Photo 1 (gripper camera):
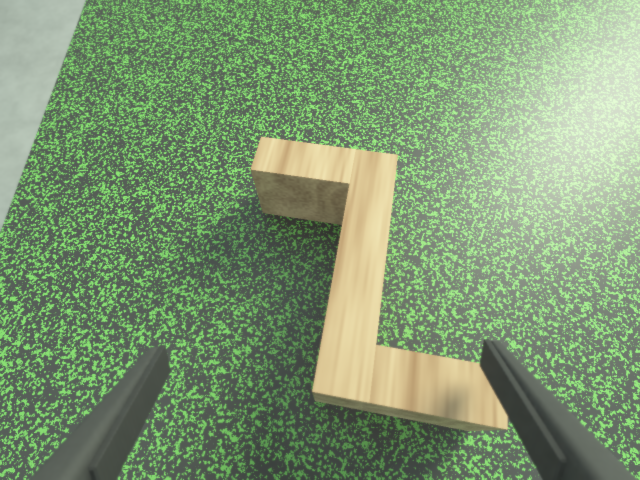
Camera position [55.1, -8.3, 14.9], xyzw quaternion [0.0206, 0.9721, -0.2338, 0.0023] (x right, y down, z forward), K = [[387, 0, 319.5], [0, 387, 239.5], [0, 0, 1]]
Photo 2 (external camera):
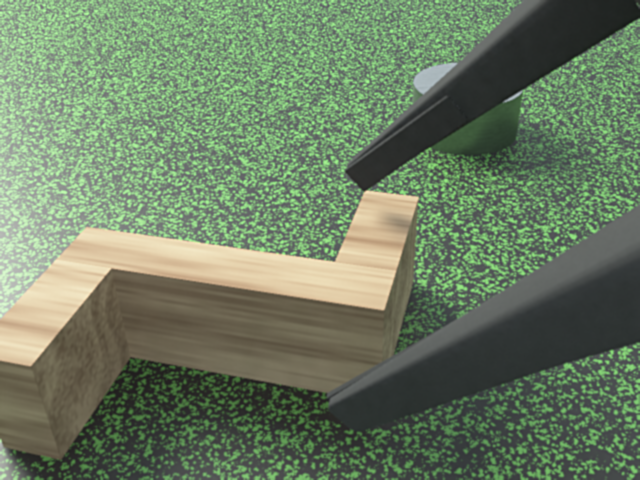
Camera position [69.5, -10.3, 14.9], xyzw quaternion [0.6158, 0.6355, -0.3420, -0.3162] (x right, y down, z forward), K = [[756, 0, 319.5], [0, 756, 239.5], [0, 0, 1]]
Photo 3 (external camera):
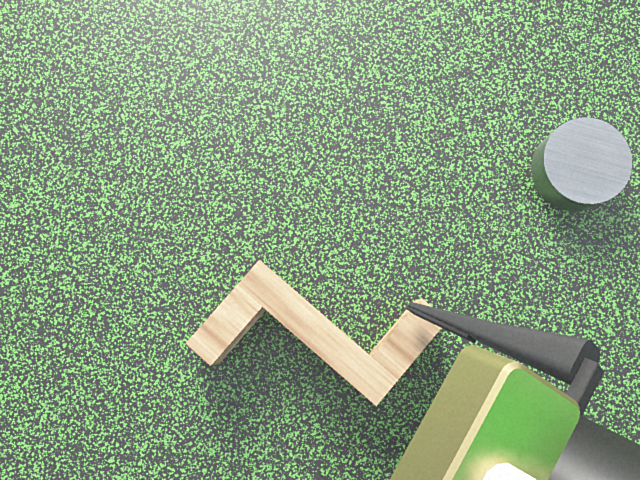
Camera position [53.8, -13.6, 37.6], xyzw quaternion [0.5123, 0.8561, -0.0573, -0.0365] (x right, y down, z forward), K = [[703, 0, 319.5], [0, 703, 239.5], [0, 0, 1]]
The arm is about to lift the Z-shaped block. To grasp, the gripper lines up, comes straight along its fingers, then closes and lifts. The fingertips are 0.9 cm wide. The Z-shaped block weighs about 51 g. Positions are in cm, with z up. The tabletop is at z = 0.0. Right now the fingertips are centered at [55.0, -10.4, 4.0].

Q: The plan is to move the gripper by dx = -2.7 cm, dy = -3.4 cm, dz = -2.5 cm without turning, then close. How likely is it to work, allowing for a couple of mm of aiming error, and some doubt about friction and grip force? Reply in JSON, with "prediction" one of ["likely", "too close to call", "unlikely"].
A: {"prediction": "likely"}
